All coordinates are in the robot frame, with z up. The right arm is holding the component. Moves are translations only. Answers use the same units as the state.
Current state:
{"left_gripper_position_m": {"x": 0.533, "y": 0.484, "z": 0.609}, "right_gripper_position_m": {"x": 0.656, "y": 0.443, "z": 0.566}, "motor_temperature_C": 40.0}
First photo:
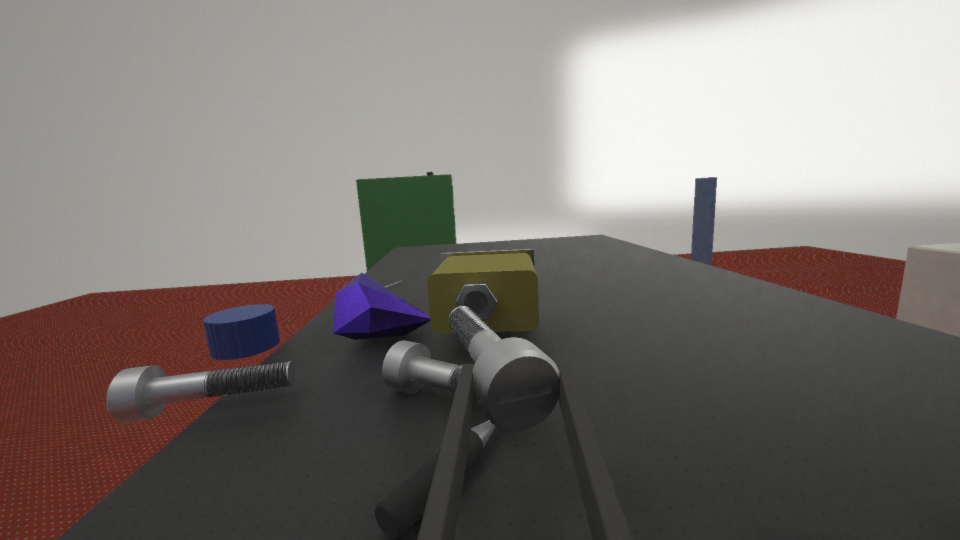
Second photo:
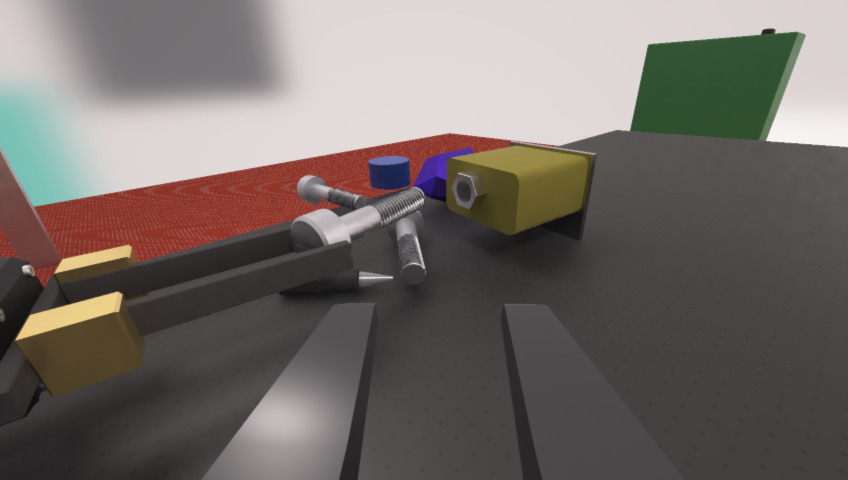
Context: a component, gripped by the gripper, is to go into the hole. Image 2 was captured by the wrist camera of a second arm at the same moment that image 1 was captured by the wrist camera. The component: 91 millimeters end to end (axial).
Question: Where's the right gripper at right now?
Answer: {"x": 0.656, "y": 0.443, "z": 0.566}
